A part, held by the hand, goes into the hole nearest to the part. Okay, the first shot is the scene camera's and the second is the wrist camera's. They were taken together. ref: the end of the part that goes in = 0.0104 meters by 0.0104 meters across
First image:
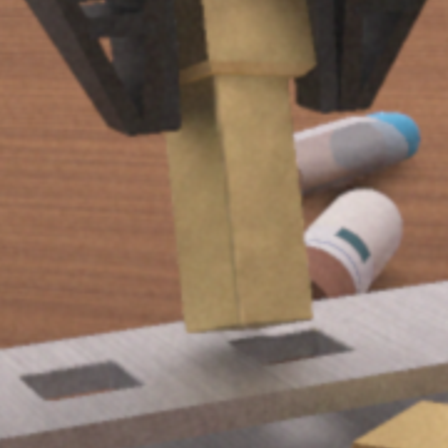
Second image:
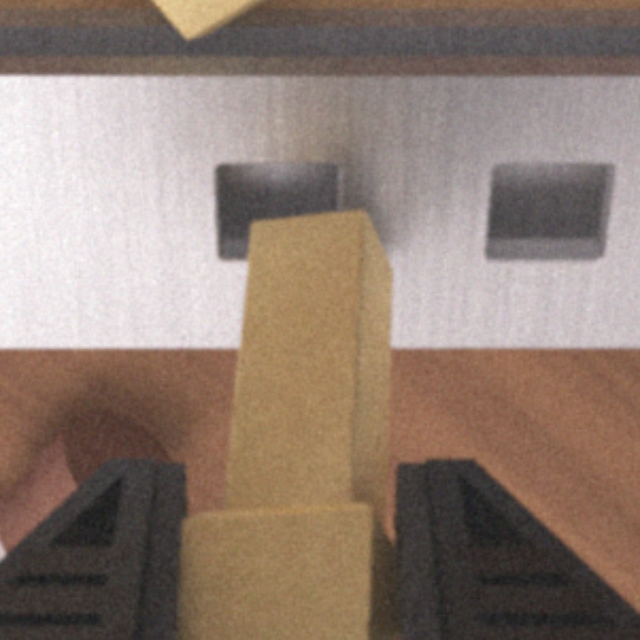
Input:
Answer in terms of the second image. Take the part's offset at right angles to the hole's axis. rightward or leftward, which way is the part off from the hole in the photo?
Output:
rightward
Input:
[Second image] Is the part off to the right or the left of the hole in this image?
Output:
The right
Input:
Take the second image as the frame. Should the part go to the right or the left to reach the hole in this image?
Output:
The left
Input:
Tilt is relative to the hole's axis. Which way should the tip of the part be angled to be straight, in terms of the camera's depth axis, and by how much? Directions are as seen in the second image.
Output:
Away from the camera, 18°
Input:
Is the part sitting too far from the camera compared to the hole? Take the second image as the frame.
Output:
Yes
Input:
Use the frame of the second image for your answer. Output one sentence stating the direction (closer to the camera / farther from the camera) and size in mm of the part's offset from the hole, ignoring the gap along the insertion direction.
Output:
The part is 1.9 mm farther from the camera.
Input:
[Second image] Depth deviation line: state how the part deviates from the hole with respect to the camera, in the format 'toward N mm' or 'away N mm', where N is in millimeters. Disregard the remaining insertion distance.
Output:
away 1.9 mm
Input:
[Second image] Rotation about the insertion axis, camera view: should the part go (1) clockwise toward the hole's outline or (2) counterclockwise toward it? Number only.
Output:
1
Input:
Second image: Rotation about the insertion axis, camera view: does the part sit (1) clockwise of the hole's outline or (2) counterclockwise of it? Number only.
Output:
2
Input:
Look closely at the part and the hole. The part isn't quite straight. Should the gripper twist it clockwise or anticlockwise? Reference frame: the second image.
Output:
clockwise
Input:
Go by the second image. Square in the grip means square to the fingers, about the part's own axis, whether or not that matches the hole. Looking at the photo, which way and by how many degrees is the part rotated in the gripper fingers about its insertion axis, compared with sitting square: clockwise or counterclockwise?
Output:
counterclockwise, 17°
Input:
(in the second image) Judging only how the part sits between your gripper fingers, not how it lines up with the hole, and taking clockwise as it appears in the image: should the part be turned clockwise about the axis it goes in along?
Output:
Yes
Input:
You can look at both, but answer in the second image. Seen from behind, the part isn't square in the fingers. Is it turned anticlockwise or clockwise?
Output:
anticlockwise
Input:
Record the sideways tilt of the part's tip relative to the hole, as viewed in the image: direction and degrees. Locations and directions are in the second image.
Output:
Right, 4°
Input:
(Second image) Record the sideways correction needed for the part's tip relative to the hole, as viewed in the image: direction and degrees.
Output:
Left, 4°
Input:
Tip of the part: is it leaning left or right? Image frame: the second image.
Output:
Right.
